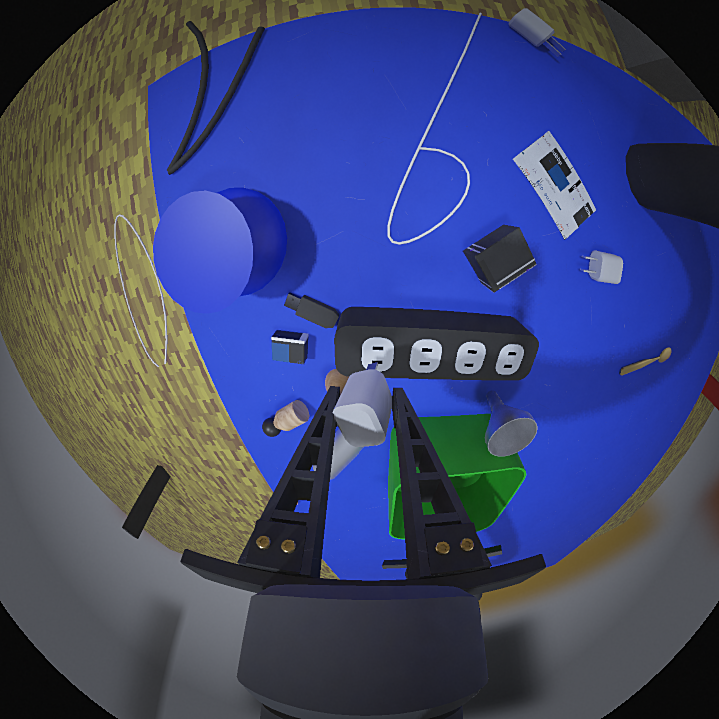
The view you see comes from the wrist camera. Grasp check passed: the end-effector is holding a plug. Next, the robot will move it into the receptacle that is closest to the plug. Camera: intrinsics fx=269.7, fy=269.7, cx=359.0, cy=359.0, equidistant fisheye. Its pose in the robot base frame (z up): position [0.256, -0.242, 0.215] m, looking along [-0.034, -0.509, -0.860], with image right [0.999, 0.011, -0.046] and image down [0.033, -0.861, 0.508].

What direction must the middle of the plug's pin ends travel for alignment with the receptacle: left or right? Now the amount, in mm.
1 mm right

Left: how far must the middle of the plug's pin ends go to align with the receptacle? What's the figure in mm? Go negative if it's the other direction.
-1

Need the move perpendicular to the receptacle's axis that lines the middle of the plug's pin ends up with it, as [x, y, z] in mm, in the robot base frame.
[1.3, -4.7, 0.0]

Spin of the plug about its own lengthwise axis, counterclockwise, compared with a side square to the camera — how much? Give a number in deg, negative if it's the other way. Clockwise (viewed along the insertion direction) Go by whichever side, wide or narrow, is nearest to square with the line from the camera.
35

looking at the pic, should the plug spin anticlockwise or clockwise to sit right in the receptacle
clockwise

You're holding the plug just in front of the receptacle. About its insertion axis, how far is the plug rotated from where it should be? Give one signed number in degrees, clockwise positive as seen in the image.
-22°

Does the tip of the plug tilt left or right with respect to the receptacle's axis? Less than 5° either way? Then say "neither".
right

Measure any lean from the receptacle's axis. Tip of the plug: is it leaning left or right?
Right.

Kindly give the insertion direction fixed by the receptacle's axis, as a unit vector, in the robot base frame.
[0.00, 0.00, -1.00]

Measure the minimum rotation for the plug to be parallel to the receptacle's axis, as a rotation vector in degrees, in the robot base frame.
[0, 11, 0]

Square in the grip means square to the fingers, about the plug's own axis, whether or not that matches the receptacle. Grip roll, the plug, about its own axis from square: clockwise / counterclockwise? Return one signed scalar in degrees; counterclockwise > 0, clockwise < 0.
22

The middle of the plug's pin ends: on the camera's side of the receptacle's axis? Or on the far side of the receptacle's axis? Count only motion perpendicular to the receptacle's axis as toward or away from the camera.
camera's side

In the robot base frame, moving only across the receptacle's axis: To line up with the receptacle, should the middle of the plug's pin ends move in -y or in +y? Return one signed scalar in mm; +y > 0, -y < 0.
-5
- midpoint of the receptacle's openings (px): x=378, y=355
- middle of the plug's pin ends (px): x=377, y=372
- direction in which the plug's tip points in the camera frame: [0.23, -0.49, 0.84]
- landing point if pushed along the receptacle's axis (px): x=376, y=349
